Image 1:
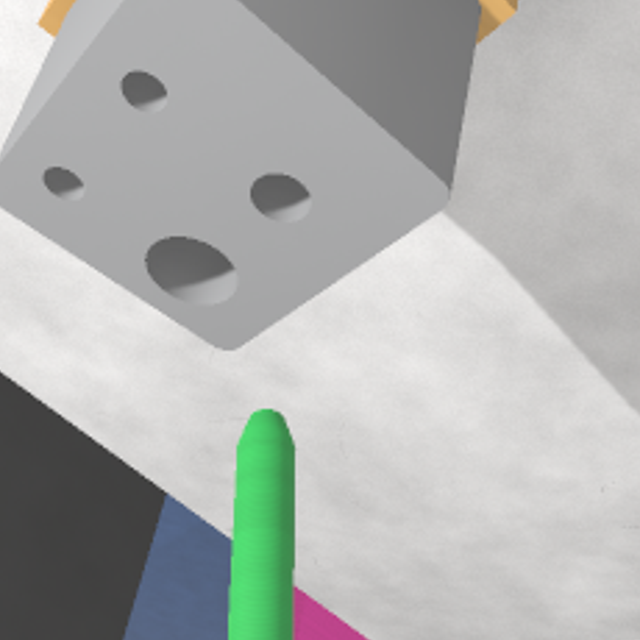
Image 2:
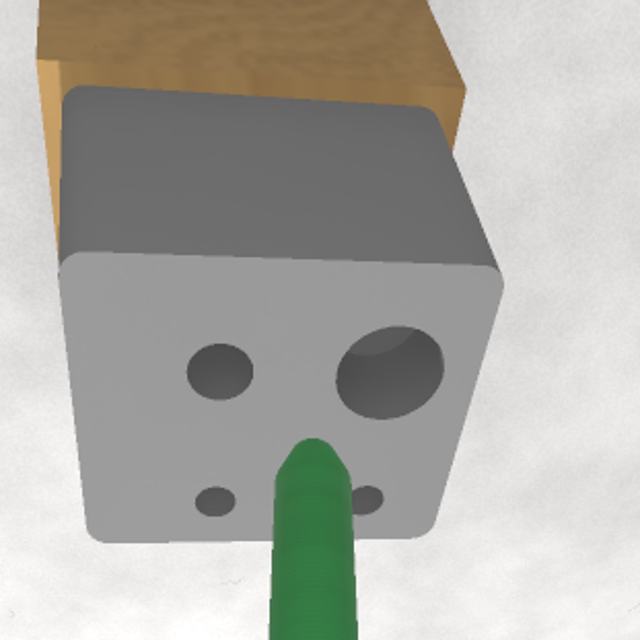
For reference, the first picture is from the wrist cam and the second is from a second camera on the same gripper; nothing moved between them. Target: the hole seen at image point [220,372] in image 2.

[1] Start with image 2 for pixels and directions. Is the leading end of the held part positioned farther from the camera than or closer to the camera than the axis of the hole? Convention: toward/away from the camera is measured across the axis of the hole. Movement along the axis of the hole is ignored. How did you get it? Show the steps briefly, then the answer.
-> Image 2: tip at (313, 458), hole at (220, 372)
Image 1: tip at (267, 419), hole at (280, 198)
Let g be the gap along the axis, d the offset away from image 2's camera, and s the offset to the right in image 2
s ≈ 10.1 mm
In image 2 it looks 10.4 mm out along the axis: 0.6 g + 0.8 d - 0.05 s = 10.4
In image 1 it looks 30.9 mm out along the axis: 0.7 g - 0.19 d + 0.69 s = 30.9
Solving: g = 31.5 mm, d = -10.0 mm
Final answer: closer
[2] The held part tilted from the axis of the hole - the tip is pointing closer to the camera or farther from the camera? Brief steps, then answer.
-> If it were straight, the held part would be seen about 42° from end-on
It's seen about 34° from end-on
Its back end leans 42 - 34 = 8° closer to the camera, so its tip points farther from the camera
Final answer: farther
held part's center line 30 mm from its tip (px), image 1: (261, 599)
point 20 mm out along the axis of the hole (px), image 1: (253, 296)
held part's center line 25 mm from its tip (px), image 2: (313, 602)
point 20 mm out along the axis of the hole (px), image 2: (232, 468)
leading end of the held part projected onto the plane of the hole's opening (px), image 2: (282, 299)
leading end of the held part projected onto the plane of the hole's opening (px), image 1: (305, 265)
